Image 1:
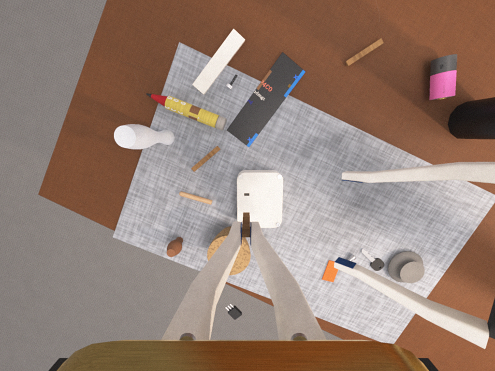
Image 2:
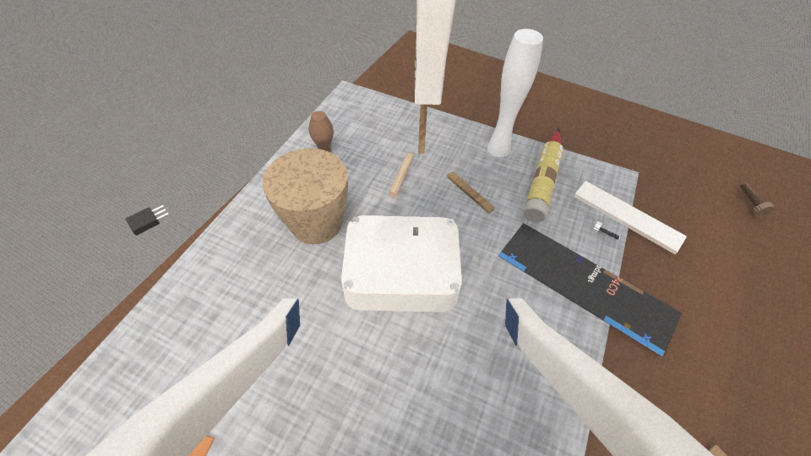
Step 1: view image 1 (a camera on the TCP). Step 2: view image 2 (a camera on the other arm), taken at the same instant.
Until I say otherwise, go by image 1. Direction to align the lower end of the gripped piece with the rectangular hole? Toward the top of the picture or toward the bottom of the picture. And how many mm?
down, 0.1 mm
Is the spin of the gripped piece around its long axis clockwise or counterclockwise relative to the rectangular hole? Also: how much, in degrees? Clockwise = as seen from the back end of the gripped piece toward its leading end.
Unclear from this view: probably between 19° clockwise and 11° counterclockwise. I'd look again from closer, or from another side.
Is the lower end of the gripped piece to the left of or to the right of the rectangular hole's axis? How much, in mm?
left, 0.1 mm
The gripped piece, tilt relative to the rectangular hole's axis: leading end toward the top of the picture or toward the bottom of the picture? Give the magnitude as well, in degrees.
0°
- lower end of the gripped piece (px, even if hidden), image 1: [246, 213]
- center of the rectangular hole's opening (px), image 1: [246, 194]
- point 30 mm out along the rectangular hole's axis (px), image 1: [246, 200]
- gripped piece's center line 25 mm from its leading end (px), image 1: [246, 222]
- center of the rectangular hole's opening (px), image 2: [415, 231]
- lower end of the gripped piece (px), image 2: [421, 150]
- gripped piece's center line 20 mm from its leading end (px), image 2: [422, 123]
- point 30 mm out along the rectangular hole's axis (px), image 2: [417, 205]
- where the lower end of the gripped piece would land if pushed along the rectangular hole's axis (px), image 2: [415, 231]
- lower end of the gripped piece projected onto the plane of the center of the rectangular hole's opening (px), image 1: [246, 194]
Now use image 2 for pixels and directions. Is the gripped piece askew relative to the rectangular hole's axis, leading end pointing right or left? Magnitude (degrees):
0°
